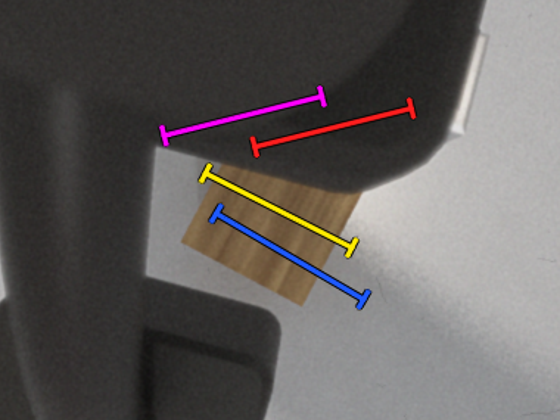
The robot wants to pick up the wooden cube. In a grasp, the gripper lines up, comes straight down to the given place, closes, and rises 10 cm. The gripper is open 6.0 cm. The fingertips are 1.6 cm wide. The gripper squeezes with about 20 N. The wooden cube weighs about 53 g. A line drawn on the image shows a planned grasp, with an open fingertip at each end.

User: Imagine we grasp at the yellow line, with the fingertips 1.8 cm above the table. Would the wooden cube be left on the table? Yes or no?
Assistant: No
